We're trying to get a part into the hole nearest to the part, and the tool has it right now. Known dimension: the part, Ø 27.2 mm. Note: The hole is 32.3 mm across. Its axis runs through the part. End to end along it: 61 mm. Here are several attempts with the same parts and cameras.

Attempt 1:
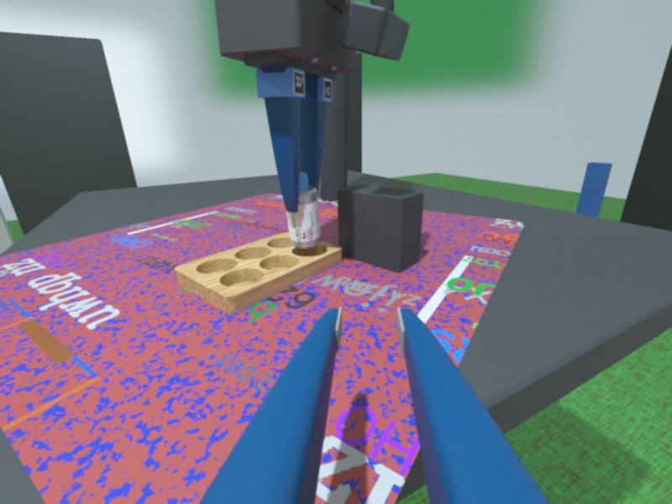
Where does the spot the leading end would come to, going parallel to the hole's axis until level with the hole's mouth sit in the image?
[306, 250]

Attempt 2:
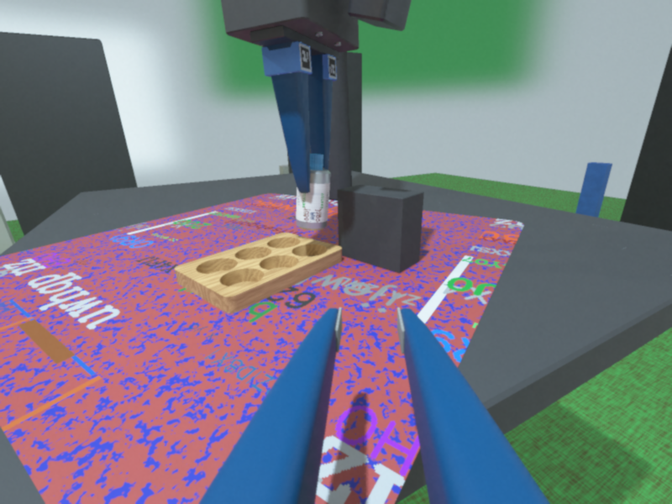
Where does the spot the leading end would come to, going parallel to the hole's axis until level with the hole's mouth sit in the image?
[312, 250]

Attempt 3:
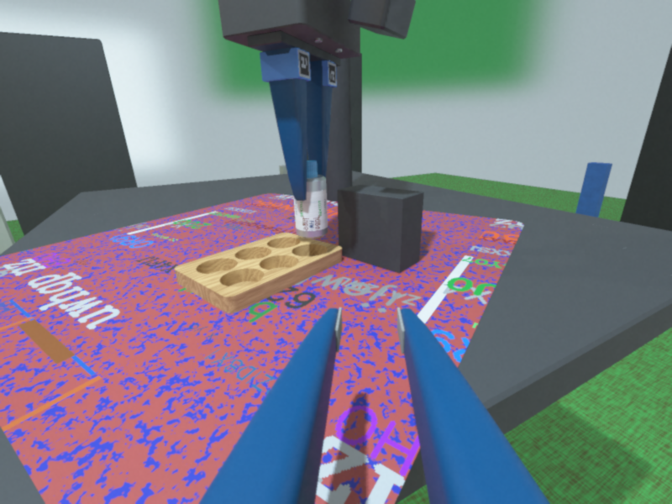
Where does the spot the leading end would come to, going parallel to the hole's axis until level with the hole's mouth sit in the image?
[313, 252]
